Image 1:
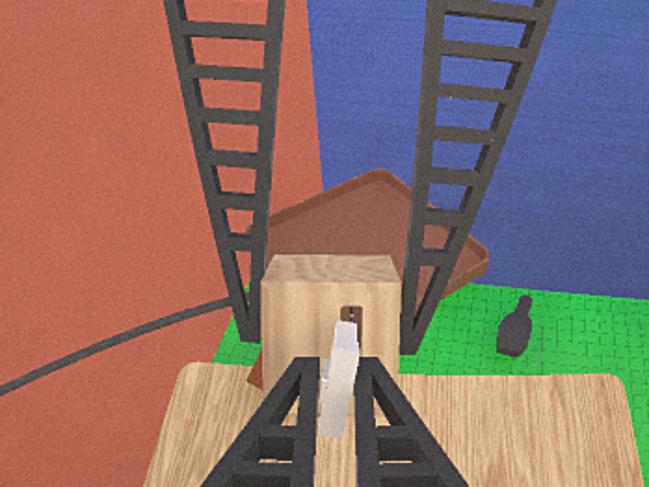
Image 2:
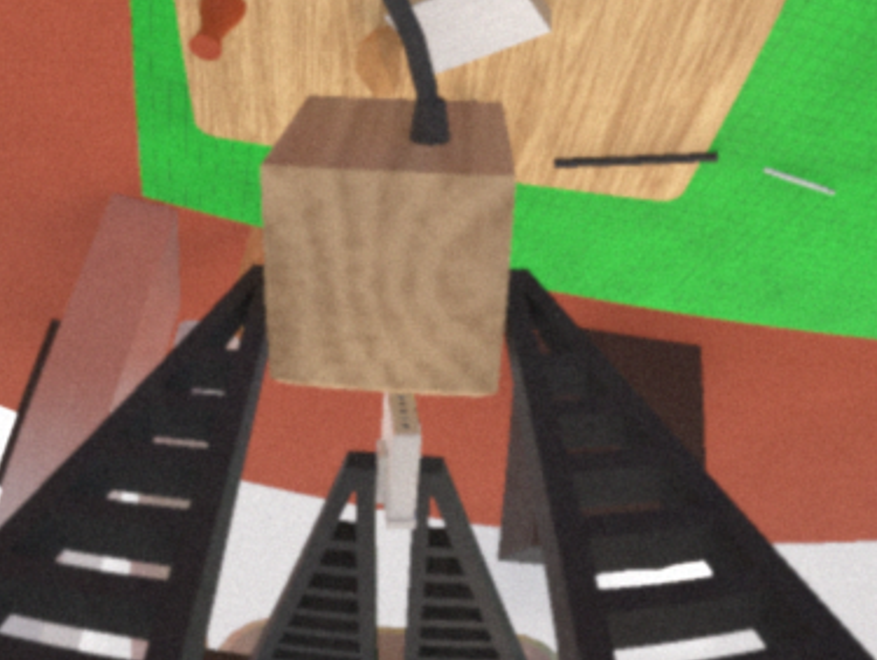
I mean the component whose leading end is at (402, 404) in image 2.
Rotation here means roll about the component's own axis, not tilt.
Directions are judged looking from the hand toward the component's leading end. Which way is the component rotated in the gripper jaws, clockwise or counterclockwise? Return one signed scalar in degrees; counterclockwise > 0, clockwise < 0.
-10
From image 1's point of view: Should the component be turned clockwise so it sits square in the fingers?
No
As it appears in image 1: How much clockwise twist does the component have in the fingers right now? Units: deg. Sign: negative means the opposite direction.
10
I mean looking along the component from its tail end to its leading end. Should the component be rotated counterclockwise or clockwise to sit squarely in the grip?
Counterclockwise
